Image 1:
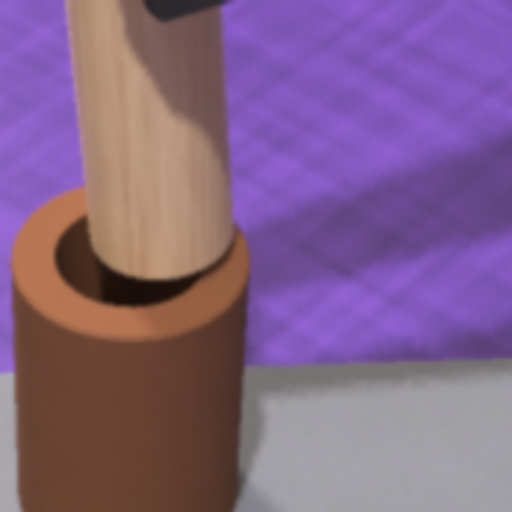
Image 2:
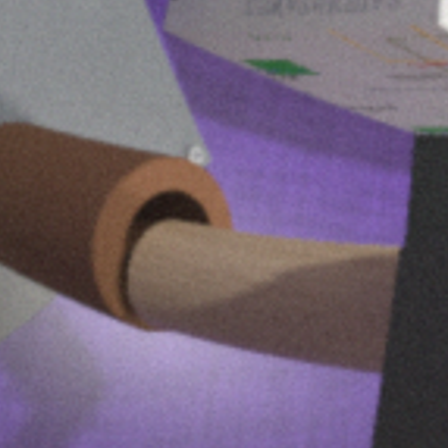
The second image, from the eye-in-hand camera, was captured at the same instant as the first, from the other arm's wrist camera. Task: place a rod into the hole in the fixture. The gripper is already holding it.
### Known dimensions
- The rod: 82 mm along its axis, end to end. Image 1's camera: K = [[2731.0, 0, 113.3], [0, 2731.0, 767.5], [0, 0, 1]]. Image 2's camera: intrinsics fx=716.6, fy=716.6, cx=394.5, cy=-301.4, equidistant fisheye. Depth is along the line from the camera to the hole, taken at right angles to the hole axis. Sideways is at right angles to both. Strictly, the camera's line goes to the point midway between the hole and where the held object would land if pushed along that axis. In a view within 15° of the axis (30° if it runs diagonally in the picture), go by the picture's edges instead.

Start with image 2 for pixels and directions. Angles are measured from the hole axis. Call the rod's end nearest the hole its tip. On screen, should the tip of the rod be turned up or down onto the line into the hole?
up

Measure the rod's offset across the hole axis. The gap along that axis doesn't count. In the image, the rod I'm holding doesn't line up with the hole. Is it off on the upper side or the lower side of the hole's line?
lower

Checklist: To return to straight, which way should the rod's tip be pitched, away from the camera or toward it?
The tip should be pitched 3° away from the camera.

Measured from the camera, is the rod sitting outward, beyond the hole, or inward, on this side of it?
Inward

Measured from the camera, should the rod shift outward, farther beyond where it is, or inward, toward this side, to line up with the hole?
Outward
